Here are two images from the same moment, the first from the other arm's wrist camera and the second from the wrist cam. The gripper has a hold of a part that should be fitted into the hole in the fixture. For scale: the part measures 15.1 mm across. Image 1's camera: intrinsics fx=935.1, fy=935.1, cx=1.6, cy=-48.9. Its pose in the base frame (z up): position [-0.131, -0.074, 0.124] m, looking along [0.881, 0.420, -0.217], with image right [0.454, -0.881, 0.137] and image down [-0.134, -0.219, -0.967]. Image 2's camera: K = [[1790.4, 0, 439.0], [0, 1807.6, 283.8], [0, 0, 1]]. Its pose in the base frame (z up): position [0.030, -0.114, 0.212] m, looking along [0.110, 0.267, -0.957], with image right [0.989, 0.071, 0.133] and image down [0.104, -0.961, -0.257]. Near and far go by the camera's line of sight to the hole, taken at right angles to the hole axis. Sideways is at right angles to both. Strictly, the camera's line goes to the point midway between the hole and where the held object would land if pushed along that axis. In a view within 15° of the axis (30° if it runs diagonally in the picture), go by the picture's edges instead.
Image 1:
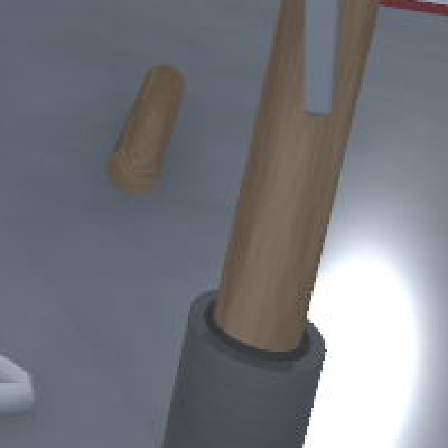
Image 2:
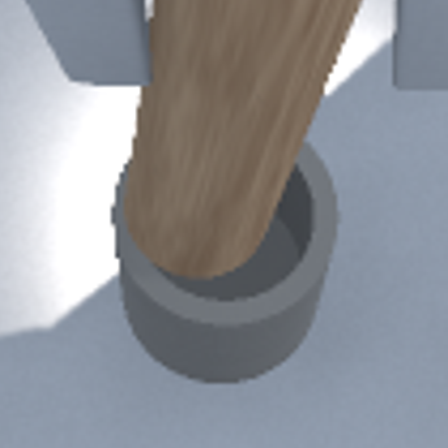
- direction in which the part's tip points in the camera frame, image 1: [-0.17, 0.98, 0.14]
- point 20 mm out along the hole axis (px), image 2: (229, 152)
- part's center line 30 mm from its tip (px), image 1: (293, 163)
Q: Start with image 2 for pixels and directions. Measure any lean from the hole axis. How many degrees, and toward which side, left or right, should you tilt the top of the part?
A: 4 degrees, left
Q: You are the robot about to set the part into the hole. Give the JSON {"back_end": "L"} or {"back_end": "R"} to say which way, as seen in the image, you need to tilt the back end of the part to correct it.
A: {"back_end": "L"}
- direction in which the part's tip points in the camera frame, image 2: [-0.21, 0.25, 0.94]
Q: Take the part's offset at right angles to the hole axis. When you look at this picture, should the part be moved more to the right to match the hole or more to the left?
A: right
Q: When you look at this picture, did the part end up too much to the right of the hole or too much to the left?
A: left
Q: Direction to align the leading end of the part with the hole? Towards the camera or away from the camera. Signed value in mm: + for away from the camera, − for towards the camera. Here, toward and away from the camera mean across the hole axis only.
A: 0
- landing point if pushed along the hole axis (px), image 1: (254, 336)
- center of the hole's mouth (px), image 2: (225, 214)
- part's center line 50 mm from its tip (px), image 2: (249, 17)
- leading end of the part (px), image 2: (197, 207)
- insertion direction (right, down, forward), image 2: [-0.13, 0.26, 0.96]
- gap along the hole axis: 2 mm
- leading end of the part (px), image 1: (257, 326)
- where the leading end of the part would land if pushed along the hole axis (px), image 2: (197, 213)
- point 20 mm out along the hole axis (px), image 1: (279, 226)
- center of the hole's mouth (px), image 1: (256, 327)
